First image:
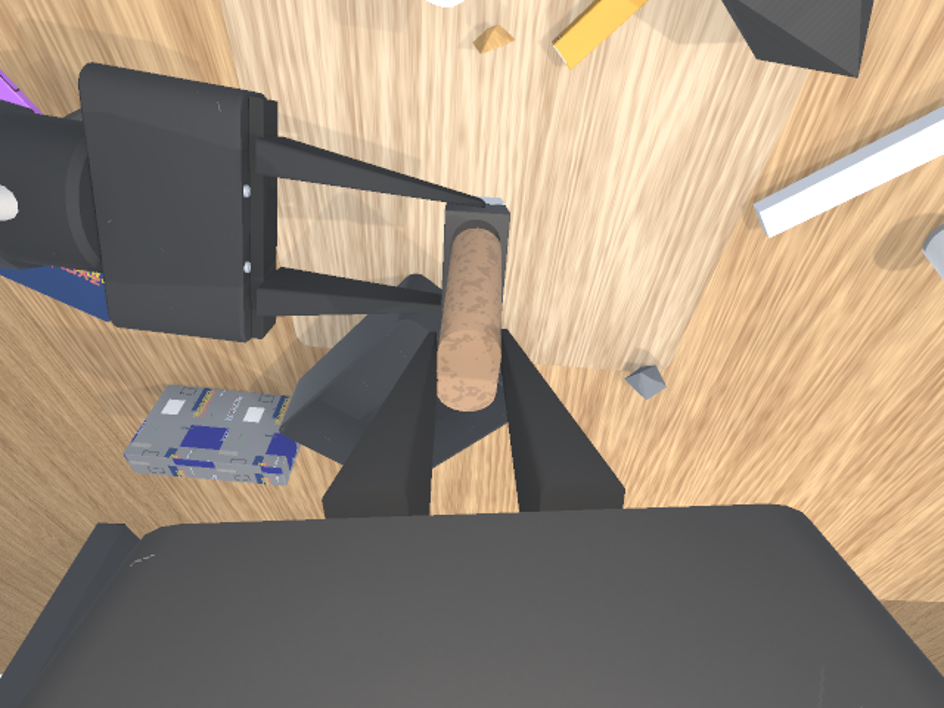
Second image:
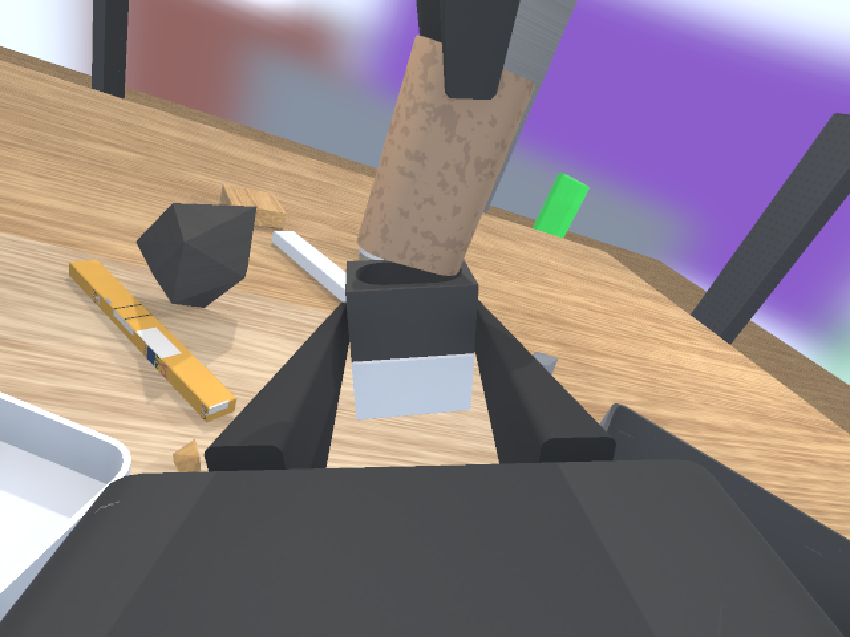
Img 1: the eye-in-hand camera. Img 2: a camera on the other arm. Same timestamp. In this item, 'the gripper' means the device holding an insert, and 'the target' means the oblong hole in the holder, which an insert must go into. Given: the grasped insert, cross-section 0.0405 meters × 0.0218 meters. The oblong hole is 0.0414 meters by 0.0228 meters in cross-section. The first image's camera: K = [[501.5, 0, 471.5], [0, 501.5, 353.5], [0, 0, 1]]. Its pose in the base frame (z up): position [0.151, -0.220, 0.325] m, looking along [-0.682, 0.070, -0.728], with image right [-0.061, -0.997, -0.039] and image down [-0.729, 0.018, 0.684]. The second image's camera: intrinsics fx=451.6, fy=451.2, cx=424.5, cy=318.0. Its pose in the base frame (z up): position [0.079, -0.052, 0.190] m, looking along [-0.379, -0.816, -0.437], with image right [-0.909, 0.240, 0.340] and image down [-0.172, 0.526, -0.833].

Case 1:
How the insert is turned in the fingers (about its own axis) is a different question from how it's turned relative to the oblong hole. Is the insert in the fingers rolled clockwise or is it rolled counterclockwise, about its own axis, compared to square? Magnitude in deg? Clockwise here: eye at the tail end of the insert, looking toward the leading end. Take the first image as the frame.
clockwise, 5°
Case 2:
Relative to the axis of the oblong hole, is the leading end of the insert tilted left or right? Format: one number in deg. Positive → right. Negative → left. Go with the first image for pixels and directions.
4
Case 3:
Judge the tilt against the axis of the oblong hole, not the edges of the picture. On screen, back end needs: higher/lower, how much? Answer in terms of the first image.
Higher, 19°
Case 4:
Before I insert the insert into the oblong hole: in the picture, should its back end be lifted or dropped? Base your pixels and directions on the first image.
Lifted
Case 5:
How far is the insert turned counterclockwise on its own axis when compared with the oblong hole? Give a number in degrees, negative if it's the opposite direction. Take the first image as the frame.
0
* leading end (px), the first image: [475, 268]
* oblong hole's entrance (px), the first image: [474, 264]
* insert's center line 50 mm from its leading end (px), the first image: [470, 340]
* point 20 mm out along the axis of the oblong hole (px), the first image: [475, 276]
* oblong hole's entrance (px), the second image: [409, 271]
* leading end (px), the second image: [408, 255]
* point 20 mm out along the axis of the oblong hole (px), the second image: [408, 220]
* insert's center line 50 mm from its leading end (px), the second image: [456, 119]
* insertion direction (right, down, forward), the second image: [0.00, 0.88, 0.47]
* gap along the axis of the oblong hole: 6.7 mm
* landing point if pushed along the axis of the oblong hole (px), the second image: [409, 271]
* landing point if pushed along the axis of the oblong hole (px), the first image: [474, 264]
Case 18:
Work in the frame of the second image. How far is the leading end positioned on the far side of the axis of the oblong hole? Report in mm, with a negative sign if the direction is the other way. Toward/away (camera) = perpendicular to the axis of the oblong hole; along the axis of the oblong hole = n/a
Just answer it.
0.1
